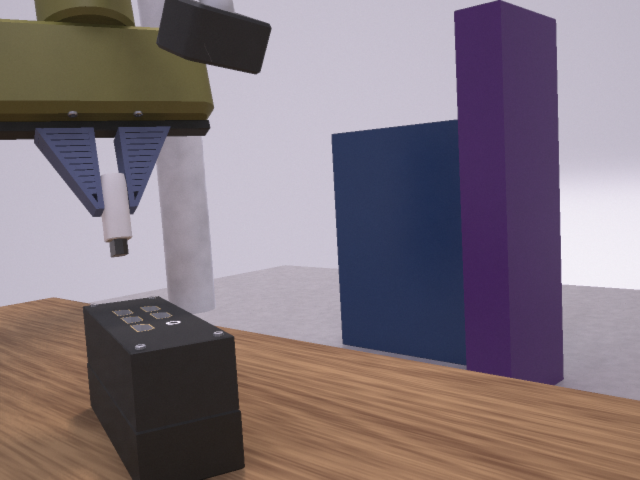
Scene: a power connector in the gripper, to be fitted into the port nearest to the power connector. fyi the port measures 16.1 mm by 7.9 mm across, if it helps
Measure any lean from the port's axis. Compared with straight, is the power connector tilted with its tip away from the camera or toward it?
It's tilted with its tip toward the camera.
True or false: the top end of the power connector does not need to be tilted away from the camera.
True
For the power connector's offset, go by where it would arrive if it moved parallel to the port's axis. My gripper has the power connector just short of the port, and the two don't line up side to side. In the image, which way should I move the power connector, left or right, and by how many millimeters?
Left, 0.9 mm
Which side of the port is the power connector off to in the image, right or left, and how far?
Right, 0.9 mm
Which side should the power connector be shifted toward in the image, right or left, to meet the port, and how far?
Left, 0.9 mm
